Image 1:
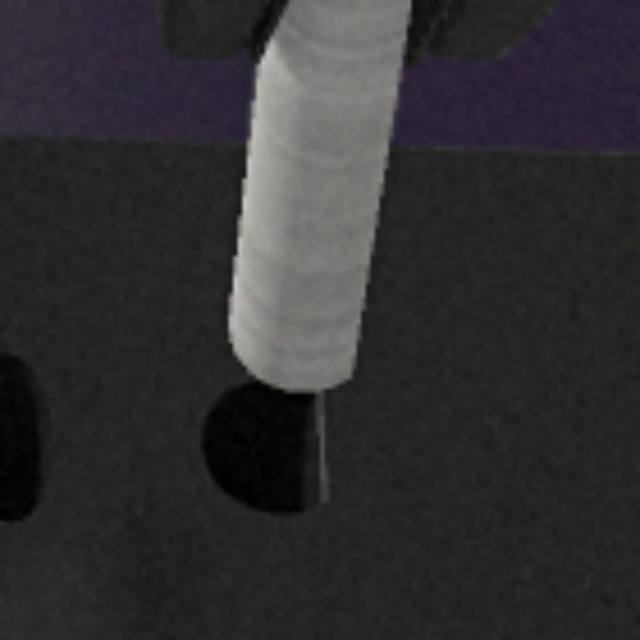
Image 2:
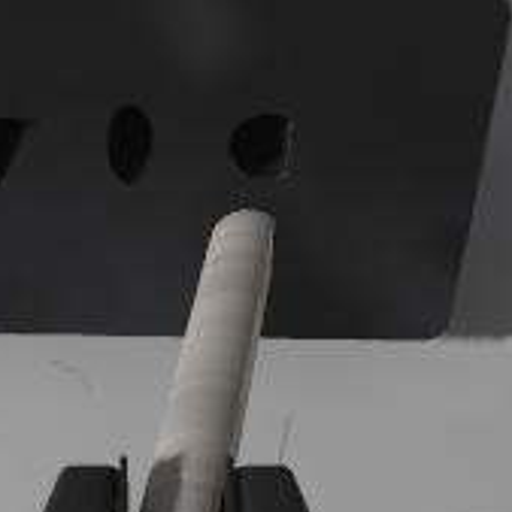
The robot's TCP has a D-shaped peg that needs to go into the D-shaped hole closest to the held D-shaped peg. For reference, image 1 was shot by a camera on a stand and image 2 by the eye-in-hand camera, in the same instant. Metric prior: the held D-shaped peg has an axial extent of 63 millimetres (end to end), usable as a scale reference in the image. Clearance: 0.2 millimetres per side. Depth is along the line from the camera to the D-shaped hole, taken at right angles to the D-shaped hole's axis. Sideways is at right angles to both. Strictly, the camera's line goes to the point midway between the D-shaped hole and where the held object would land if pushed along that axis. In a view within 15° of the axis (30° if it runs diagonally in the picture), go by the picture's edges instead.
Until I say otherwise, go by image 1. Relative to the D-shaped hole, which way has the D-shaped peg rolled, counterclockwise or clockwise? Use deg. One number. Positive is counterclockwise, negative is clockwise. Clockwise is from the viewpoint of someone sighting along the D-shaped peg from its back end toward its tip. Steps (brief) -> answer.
Across its tip, its midline runs from x=245, y=330 to x=363, y=322
Matched to the D-shaped hole, that would run from x=245, y=329 to x=363, y=323
So it's rolled about 1° counterclockwise
Answer: 1

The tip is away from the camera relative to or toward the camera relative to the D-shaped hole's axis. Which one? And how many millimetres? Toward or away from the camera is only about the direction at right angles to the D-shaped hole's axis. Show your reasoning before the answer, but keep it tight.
Image 1: tip at x=304, y=326, D-shaped hole at x=277, y=444
Image 2: tip at x=250, y=242, D-shaped hole at x=266, y=147
Let g be the gap along the axis, d the offset away from image 1's camera, and s the offset to the right in image 1
s ≈ -2.5 mm
In image 1 it looks 8.2 mm out along the axis: 0.45 g + 0.89 d = 8.2
In image 2 it looks 12.3 mm out along the axis: 0.51 g - 0.67 d + 0.54 s = 12.3
Solving: g = 23.4 mm, d = -2.6 mm
Answer: 2.6 mm toward

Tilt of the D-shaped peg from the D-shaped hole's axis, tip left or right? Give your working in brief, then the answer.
Tip at x=304, y=326
30 mm back along its center line: x=331, y=131
If it were straight, that would be at x=406, y=140
The difference has a component of 69.9 px left
At about 14.95 px/mm, that's 69.9 / 14.95 = 4.7 mm
Its back end leans asin(4.7 / 30) = 9° that way, so its tip points right
Answer: Right
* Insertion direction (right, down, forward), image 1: [-0.02, 0.28, 0.96]
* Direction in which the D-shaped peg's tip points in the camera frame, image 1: [0.14, 0.31, 0.94]
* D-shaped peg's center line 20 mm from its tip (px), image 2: x=231, y=331
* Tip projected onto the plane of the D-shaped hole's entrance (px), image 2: x=242, y=153
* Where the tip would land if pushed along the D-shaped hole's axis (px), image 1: x=232, y=456

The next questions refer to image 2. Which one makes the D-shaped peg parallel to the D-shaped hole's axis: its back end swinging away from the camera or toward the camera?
Away

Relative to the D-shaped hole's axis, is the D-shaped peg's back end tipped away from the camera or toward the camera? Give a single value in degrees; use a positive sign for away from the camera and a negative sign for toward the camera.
-3
